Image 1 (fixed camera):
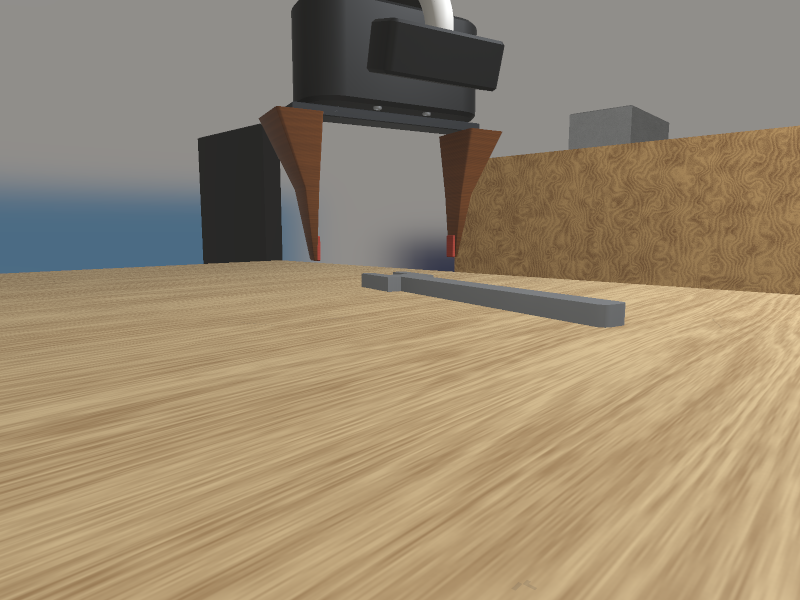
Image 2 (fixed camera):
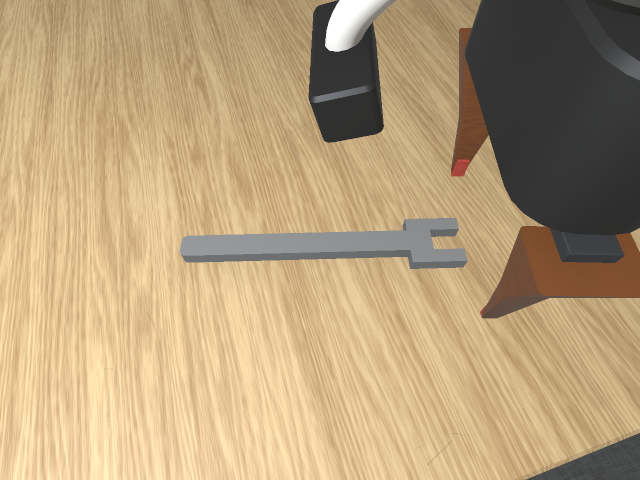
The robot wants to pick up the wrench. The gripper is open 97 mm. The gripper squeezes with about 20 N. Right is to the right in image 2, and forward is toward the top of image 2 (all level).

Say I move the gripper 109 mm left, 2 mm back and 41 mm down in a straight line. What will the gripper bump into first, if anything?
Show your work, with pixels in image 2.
Path of the gripper's tip: [470, 237] to [294, 271]
Height above the table: 17 mm to -24 mm
After 49 mm, a finger hits the table at [379, 192].
Answer: The table
